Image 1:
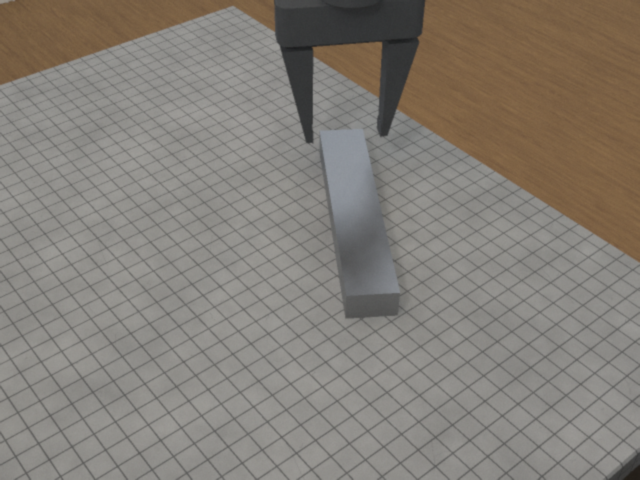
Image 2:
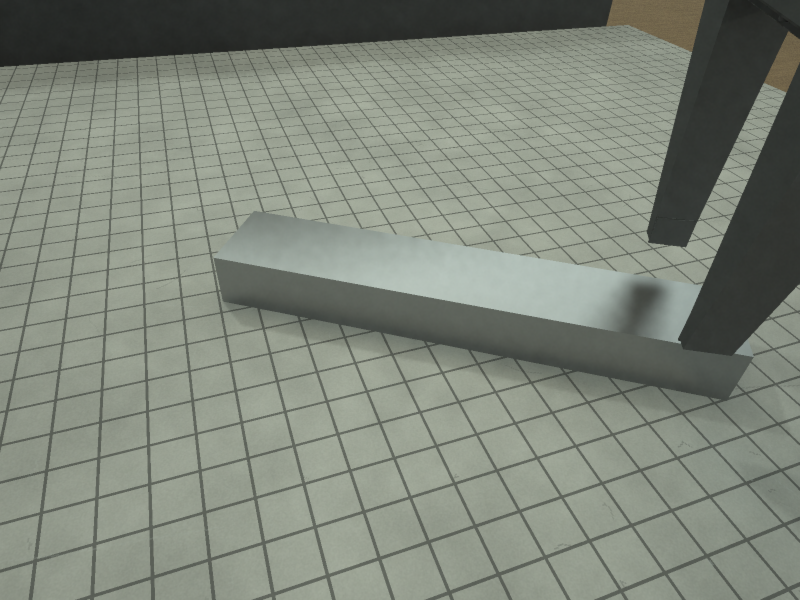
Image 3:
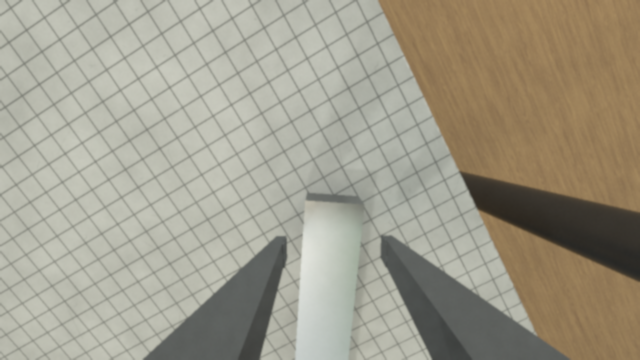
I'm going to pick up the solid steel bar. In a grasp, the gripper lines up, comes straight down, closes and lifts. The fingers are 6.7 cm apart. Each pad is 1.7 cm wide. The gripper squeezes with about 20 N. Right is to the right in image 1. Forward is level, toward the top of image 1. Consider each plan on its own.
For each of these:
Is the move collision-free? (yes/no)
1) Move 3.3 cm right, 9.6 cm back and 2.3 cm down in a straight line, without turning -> no
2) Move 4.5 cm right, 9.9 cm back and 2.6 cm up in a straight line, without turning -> yes
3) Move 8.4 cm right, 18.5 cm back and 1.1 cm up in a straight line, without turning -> yes
